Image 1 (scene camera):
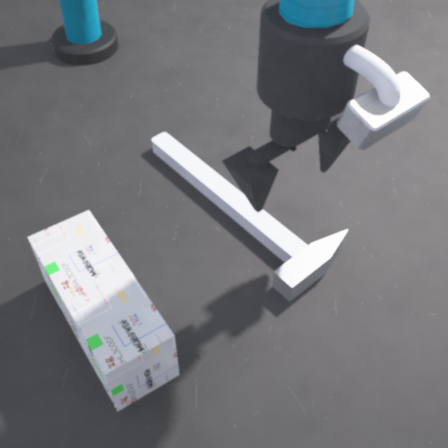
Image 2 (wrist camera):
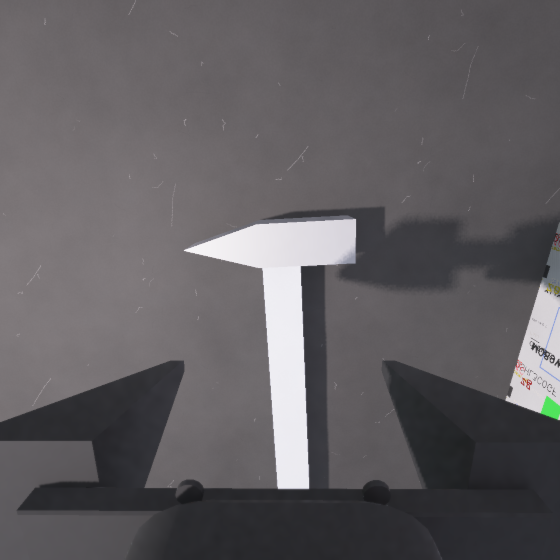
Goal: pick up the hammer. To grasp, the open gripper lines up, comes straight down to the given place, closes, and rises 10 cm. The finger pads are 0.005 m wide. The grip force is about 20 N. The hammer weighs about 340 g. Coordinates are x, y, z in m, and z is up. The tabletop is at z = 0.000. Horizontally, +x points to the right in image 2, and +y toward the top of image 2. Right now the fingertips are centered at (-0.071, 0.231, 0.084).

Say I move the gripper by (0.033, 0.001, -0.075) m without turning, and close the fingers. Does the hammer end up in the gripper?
No

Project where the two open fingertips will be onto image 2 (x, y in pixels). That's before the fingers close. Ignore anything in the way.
(276, 299) and (403, 299)
